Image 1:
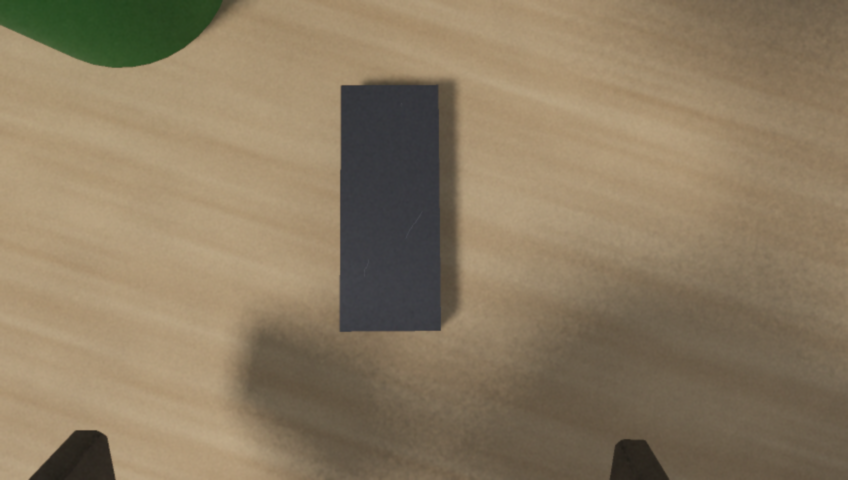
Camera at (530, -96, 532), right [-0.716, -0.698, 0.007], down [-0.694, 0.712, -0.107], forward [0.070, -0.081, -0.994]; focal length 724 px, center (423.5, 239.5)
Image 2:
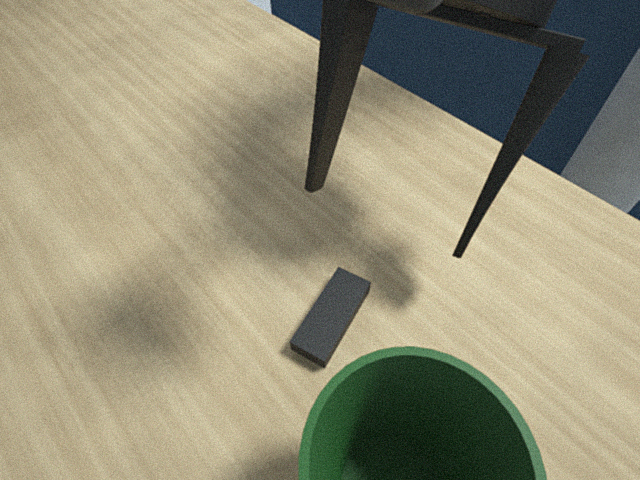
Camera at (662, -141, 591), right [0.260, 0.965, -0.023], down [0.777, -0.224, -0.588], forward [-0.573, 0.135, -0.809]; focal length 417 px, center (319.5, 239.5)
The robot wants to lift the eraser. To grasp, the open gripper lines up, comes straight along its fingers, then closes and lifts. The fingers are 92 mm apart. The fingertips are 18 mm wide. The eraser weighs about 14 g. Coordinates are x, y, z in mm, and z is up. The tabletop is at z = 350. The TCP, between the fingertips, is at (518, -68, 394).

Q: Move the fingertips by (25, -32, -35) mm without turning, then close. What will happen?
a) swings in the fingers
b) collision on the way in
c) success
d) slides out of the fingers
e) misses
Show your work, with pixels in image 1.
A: Open fingertips: (200, 259) and (585, 266)
Their height above the table: 9 mm
Way in: clear.
The fingers overlap it by 9 mm from their tips.
Width at the pads: 23 mm
Once gripped, the pads press on it head-on.
Weight: about 14 g
Center of mass: (390, 209)
The pads can hold that.
Answer: c
